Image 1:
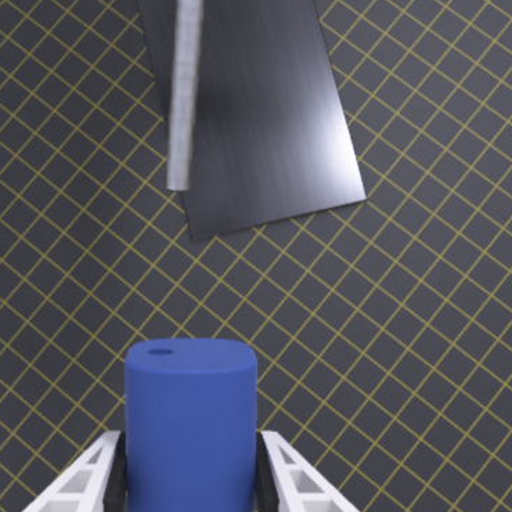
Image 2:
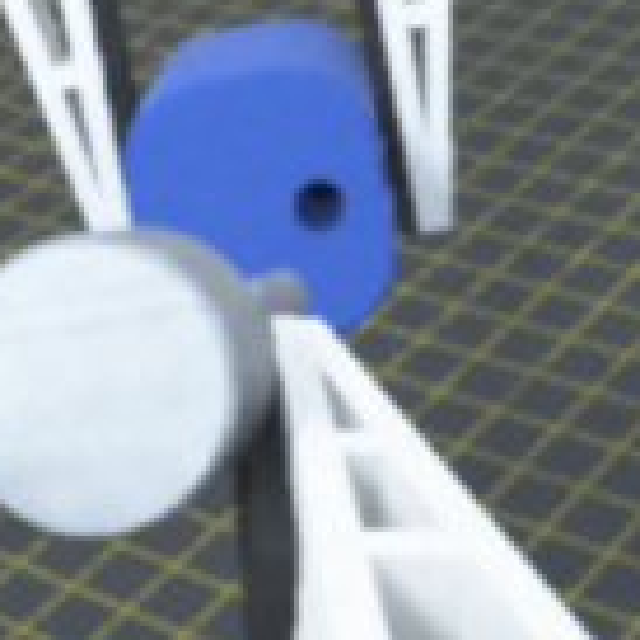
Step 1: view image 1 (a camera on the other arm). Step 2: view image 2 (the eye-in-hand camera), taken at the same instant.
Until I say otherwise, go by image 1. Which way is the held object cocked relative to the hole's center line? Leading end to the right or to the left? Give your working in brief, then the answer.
Leading end at (176, 190)
30 mm back along its center line: (190, 9)
If it were straight, that would be at (176, 13)
The difference has a component of 13.2 px to the right
At about 5.89 px/mm, that's 13.2 / 5.89 = 2.2 mm
Its tail end leans asin(2.2 / 30) = 4° that way, so its leading end points to the left
Answer: Left
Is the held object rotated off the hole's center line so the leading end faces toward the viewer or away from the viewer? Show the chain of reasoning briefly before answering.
If it were straight, the held object would be seen about 90° from end-on
It's seen about 79° from end-on
Its tail end leans 90 - 79 = 11° toward the viewer, so its leading end points away from the viewer
Answer: Away
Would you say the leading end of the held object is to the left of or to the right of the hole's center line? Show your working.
Leading end at (176, 190), hole at (160, 351)
Gap along the axis ≈ 30.1 mm
Pushed straight in, it lands at (177, 350)
Its miss has a component of 16.8 px to the right
Scale that way ≈ 5.24 px/mm
Offset = 16.8 / 5.24 = 3.2 mm
Answer: Right
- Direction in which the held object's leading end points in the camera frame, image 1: [-0.08, 0.92, 0.39]
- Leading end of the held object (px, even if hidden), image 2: (280, 298)
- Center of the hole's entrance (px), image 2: (319, 205)
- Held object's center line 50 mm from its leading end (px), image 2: (166, 352)
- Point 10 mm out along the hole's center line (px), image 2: (319, 228)
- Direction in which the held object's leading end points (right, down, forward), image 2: [0.18, 0.05, 0.98]
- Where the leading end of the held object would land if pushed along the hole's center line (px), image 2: (288, 220)
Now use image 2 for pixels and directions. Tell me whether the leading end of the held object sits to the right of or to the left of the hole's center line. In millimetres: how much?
Left, 3.0 mm
